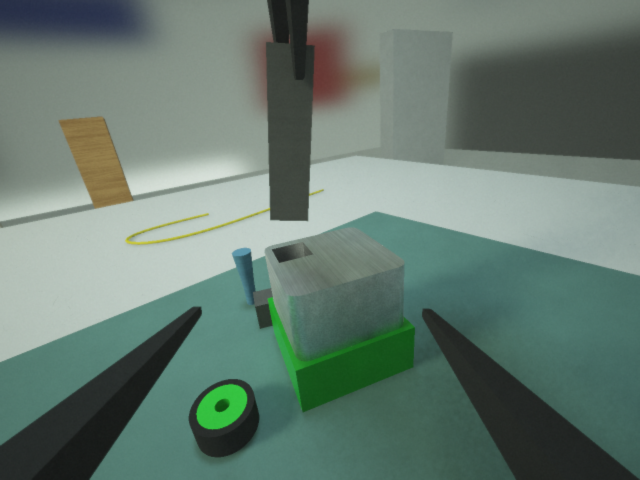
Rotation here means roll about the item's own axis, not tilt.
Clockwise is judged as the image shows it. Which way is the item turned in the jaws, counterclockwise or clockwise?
Clockwise
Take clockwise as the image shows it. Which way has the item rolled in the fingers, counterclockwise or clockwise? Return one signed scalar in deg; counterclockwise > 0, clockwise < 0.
-16
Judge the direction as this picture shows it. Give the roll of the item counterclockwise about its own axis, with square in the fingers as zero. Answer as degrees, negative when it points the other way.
-16
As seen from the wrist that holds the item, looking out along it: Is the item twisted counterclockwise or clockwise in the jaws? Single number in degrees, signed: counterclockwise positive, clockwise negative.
-16
